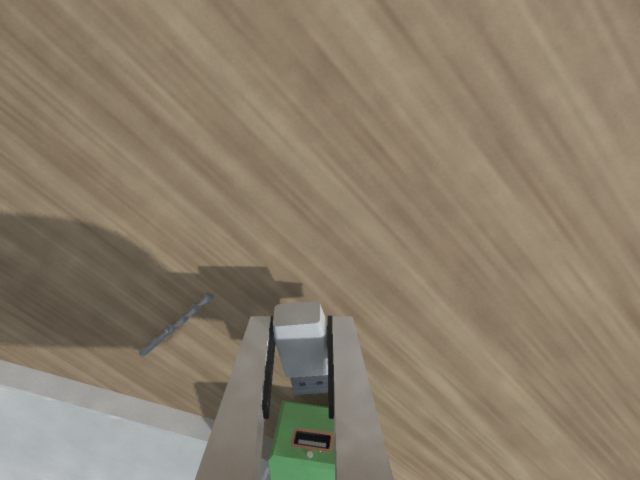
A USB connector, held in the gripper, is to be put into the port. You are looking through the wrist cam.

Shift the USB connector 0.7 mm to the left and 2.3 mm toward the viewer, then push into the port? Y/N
No. Tilt the USB connector's rear end 7 degrees to the right, pivoting on its tip. Twist it 9 degrees clockwise, as seen from its rear end. Then make that move, and slide it straight in.

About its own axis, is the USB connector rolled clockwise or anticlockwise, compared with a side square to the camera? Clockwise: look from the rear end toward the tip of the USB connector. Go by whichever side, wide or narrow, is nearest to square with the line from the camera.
clockwise

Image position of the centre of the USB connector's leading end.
(313, 387)

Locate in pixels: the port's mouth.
(312, 439)

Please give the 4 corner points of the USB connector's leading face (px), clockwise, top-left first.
(295, 382), (332, 380), (332, 392), (294, 395)

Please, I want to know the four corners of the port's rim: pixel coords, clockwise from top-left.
(296, 430), (331, 435), (329, 449), (293, 444)

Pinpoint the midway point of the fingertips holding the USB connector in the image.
(301, 321)

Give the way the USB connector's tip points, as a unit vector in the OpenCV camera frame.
[0.12, 0.77, 0.63]

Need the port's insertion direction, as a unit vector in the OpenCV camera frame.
[0.00, 0.77, 0.64]

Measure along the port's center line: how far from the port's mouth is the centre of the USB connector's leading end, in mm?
28.4 mm

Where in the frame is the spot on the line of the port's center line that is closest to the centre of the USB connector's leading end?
(311, 394)

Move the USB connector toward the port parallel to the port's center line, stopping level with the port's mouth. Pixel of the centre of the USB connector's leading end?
(314, 433)

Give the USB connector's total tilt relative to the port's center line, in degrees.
7 degrees

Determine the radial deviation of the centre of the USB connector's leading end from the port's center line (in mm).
2.4 mm
